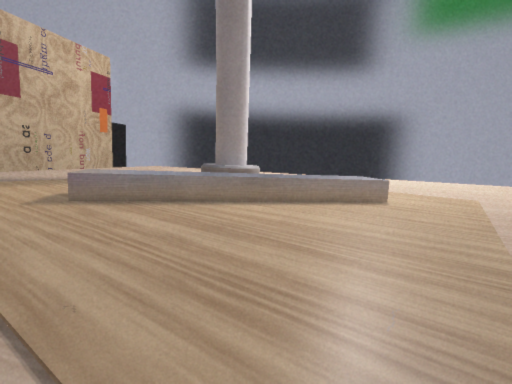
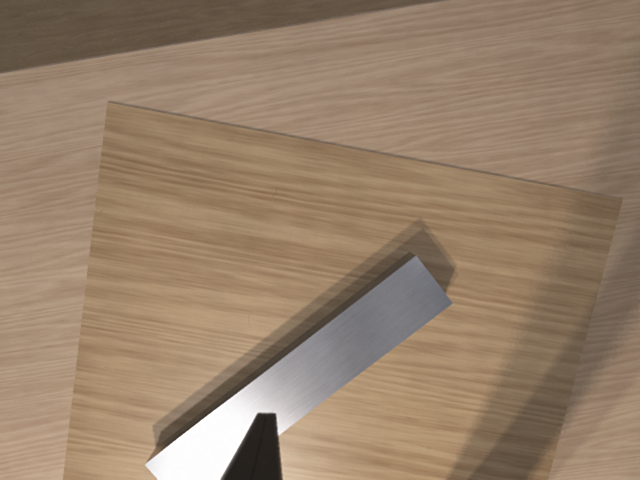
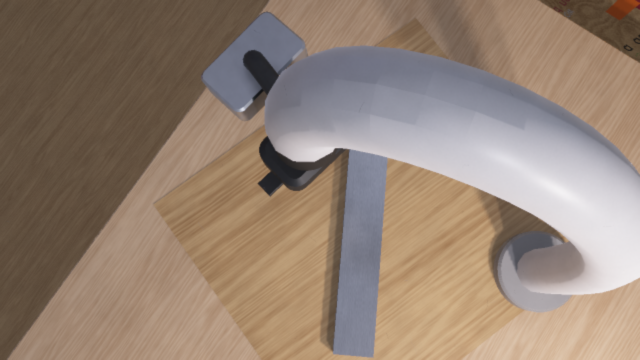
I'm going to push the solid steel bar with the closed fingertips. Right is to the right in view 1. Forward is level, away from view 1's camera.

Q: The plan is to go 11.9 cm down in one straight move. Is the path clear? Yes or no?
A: Yes
